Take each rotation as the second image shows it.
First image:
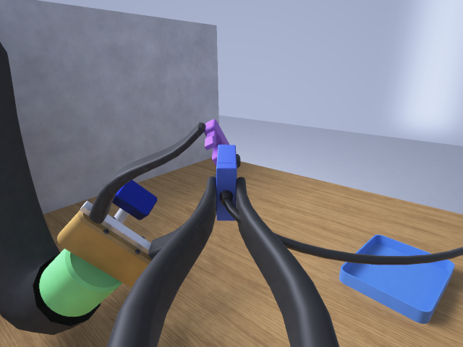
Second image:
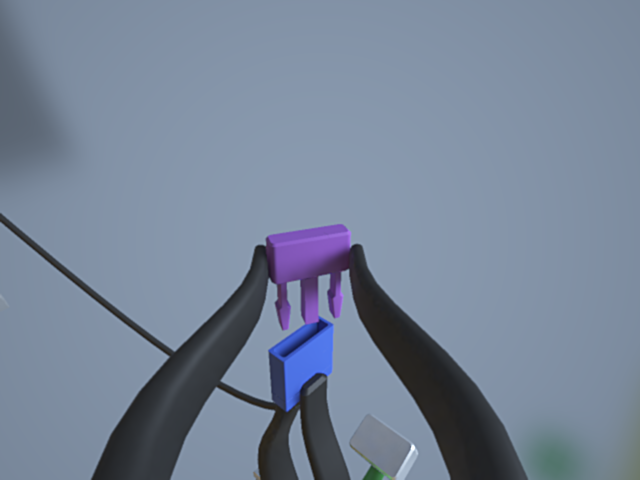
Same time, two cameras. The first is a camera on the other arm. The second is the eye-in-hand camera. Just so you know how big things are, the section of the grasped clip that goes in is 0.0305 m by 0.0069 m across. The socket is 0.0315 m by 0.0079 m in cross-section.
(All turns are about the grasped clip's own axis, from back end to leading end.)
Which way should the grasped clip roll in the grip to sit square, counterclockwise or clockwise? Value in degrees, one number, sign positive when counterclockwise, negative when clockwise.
-19

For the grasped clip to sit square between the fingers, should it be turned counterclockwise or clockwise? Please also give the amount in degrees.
clockwise, 19 degrees
